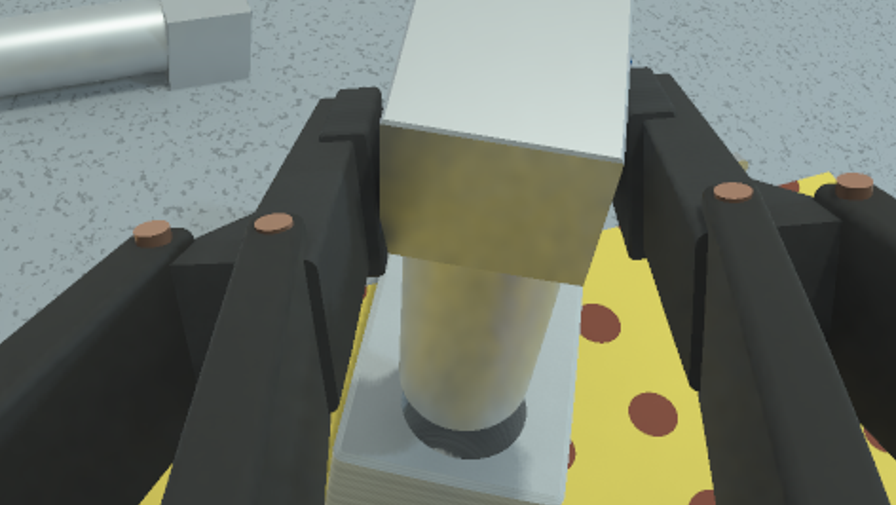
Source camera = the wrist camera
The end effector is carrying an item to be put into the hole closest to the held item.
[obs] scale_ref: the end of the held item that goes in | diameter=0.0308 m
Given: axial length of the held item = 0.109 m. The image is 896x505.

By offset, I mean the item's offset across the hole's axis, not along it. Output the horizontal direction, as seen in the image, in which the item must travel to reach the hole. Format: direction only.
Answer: right
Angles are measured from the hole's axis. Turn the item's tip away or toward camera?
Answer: toward
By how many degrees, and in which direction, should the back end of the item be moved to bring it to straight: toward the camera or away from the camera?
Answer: 11°, away from the camera
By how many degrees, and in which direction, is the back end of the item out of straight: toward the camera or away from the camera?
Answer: 11°, toward the camera
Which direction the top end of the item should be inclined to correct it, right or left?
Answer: It should be inclined to the right.
